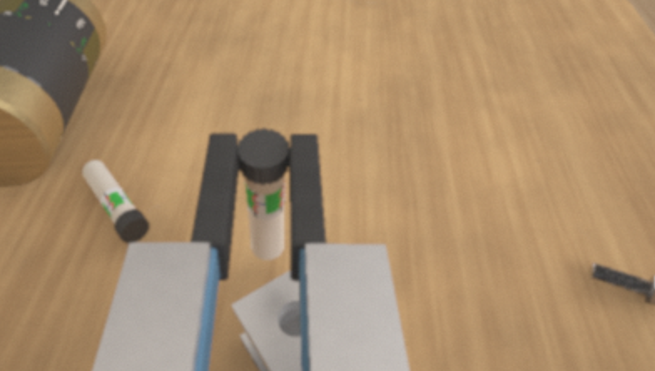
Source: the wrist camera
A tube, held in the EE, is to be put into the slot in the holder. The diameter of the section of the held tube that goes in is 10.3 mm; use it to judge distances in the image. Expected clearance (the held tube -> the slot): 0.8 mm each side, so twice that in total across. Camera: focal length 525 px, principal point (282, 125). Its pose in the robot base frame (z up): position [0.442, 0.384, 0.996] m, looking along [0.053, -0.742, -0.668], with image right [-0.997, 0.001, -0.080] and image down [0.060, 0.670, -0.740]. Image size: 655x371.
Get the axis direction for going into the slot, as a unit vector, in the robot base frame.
[0.00, 0.00, -1.00]
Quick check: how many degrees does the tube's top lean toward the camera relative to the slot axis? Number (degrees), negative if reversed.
+5
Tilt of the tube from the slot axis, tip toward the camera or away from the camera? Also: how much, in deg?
away, 5°
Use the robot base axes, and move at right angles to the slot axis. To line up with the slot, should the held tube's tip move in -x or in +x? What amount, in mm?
-x, 7.7 mm
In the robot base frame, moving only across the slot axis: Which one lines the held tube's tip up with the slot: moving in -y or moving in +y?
+y
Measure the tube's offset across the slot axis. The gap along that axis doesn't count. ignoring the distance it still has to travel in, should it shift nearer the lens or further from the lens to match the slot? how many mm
nearer the lens, 15.9 mm
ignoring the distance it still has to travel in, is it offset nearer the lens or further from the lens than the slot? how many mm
further from the lens, 15.9 mm
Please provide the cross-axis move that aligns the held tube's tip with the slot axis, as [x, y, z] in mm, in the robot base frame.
[-7.7, 15.0, 0.0]
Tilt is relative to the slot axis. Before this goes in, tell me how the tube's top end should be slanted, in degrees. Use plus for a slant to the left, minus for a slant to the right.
+4°
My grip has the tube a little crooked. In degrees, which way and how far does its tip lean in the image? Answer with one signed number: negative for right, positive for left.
4°
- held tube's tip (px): (267, 246)
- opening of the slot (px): (296, 318)
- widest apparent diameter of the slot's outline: 39 px
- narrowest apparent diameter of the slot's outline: 36 px
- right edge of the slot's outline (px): (315, 315)
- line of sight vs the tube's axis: 30°
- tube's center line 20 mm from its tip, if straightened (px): (260, 205)
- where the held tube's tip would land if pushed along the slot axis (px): (272, 276)
